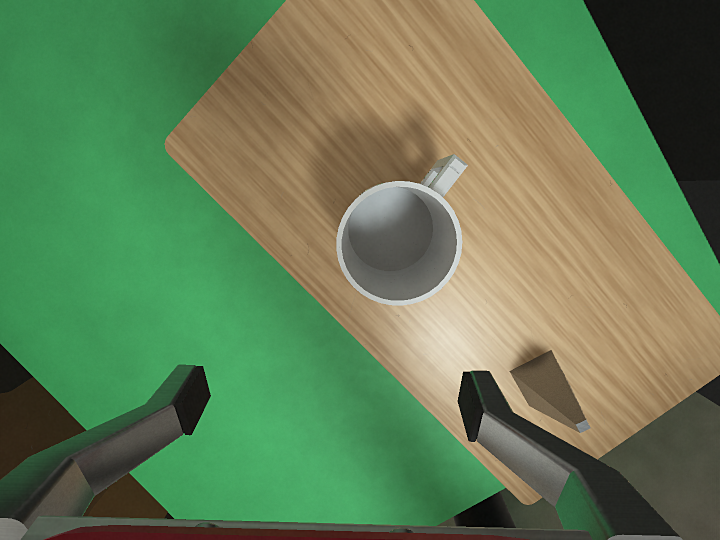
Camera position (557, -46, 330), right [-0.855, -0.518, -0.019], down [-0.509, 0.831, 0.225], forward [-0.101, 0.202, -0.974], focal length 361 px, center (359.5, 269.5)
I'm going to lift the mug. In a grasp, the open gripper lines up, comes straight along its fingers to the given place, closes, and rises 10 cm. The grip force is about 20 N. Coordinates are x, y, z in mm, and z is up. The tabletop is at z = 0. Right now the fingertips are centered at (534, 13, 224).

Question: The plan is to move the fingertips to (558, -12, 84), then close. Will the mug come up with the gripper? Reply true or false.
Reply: true

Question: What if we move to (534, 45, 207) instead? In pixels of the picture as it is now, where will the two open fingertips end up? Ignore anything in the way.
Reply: (191, 421) and (401, 425)

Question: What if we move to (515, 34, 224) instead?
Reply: (231, 454) and (471, 460)
